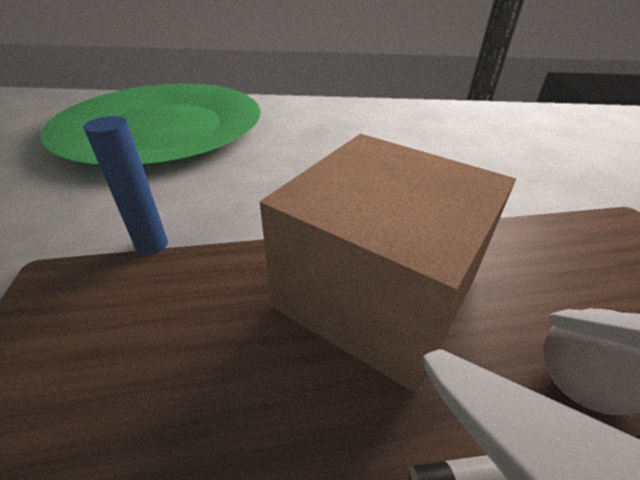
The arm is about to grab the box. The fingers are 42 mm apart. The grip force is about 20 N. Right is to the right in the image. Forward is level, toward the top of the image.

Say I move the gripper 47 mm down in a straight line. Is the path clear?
Yes.
